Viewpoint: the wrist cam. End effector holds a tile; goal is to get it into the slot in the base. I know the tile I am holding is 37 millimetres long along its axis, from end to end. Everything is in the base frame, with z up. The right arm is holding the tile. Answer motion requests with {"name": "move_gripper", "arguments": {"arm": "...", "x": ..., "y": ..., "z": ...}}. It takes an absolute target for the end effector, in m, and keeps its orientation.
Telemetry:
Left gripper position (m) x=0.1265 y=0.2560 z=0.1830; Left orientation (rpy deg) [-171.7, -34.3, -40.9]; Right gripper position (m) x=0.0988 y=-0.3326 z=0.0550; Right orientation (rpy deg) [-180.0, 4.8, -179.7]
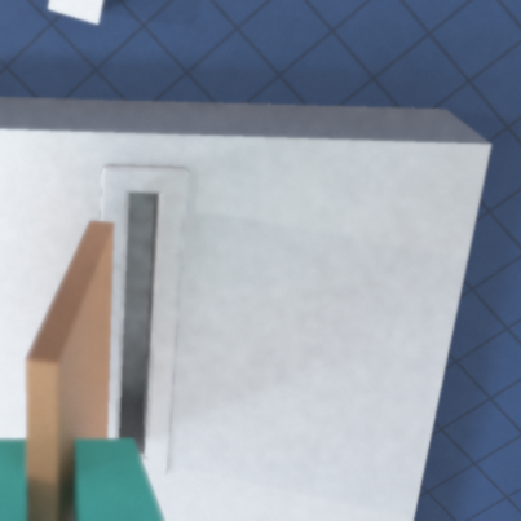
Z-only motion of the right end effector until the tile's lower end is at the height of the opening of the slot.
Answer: {"name": "move_gripper", "arguments": {"arm": "right", "x": 0.0988, "y": -0.3326, "z": 0.0468}}

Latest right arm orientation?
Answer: [-180.0, 4.8, -179.7]

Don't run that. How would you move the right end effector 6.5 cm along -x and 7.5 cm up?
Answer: {"name": "move_gripper", "arguments": {"arm": "right", "x": 0.0338, "y": -0.3326, "z": 0.1300}}
